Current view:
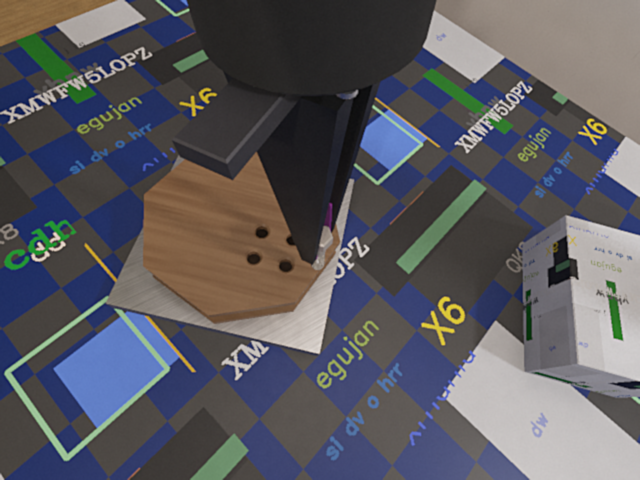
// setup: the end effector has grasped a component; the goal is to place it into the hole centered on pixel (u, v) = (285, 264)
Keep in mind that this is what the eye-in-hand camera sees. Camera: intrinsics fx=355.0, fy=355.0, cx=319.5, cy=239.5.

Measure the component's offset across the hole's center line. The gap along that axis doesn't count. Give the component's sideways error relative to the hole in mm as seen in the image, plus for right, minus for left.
+18.8 mm
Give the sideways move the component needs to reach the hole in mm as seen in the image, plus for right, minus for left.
-18.8 mm
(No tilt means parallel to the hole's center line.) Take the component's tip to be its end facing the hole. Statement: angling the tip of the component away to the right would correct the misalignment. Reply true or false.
false
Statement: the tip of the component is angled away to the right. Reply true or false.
true
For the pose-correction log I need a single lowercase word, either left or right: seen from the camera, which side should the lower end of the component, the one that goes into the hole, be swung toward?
left
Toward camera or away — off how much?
2.6 mm toward the camera.
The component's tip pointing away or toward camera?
toward
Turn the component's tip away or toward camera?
away
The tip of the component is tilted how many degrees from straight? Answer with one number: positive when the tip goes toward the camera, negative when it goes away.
+5°
